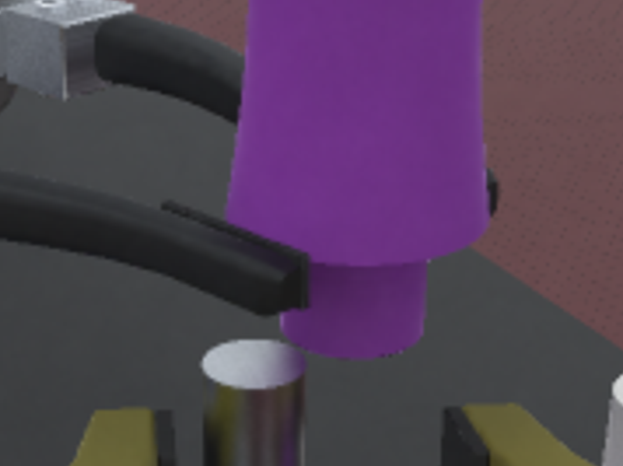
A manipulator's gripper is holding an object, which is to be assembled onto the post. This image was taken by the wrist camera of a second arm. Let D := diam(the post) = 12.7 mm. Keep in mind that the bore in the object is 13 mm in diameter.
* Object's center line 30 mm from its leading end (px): [360, 97]
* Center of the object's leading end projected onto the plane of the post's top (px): [351, 328]
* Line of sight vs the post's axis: 61.9°
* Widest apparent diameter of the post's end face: 104 px
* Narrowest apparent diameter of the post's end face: 49 px
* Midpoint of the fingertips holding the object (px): [397, 242]
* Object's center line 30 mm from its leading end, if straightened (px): [360, 97]
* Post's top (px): [254, 363]

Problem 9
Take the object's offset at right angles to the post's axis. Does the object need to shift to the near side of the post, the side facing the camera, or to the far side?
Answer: near

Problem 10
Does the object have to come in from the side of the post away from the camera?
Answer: Yes
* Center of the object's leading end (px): [351, 327]

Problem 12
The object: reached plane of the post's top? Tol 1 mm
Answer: Yes
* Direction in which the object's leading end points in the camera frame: [0.03, 0.89, 0.46]
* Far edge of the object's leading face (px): [350, 297]
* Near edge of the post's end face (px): [251, 388]
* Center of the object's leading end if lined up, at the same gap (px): [254, 362]
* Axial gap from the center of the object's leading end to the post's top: 0 mm
